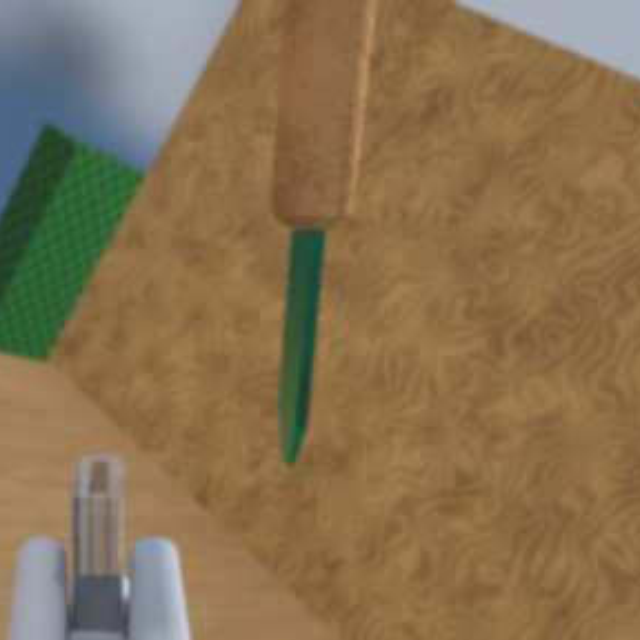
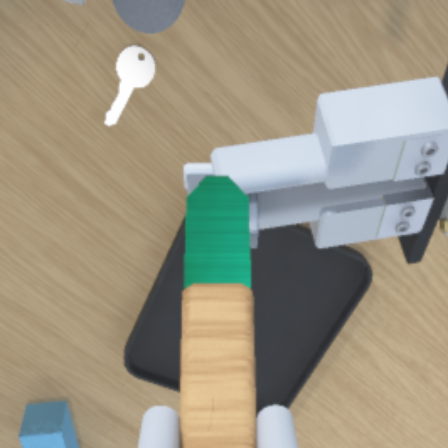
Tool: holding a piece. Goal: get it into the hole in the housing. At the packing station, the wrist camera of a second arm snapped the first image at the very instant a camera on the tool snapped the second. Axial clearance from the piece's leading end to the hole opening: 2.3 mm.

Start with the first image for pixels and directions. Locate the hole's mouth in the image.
[99, 475]
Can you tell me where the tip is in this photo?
[287, 461]
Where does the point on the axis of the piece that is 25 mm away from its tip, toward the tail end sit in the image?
[301, 305]
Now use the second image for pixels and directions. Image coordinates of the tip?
[217, 176]
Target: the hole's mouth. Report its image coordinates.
[222, 240]
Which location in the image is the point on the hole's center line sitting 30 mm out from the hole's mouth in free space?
[221, 323]
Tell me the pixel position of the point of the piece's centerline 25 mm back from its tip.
[217, 252]
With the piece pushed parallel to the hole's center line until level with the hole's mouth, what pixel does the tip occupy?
[217, 169]
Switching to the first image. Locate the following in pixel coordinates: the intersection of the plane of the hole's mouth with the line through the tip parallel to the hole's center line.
[286, 475]
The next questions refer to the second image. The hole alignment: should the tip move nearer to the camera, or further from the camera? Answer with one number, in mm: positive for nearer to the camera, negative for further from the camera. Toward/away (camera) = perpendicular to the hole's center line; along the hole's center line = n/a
-30.8
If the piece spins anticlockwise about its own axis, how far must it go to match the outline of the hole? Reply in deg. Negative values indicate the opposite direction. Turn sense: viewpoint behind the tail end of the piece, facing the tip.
0
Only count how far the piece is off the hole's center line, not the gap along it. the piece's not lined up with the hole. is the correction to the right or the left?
to the right
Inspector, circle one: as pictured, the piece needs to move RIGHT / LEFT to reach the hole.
Right
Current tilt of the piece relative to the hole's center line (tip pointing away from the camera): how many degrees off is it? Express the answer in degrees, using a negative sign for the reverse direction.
0
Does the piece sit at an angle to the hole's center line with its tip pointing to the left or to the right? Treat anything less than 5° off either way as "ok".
ok
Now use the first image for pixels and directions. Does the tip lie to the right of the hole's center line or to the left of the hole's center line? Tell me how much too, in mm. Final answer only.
30.6 mm right
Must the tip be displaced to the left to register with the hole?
Yes
